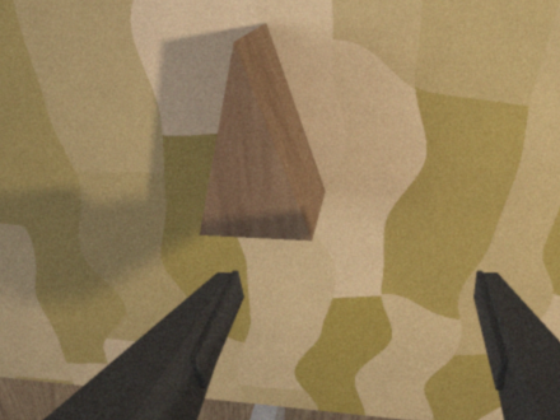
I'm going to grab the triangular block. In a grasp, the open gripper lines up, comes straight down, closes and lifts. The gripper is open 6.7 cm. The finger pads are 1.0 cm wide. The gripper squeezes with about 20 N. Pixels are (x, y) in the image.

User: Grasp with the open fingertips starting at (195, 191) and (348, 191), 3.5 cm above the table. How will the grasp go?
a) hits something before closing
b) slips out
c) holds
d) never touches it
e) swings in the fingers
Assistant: c
